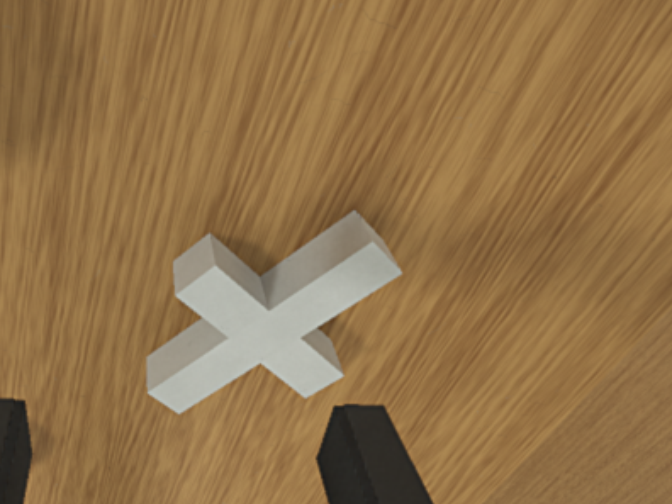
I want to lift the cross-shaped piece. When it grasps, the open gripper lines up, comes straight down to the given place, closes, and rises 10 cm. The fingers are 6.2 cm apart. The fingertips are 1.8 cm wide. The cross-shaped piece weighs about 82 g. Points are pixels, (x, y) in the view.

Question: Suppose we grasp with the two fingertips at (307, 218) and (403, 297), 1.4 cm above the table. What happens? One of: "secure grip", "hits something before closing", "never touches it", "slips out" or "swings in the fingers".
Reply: secure grip
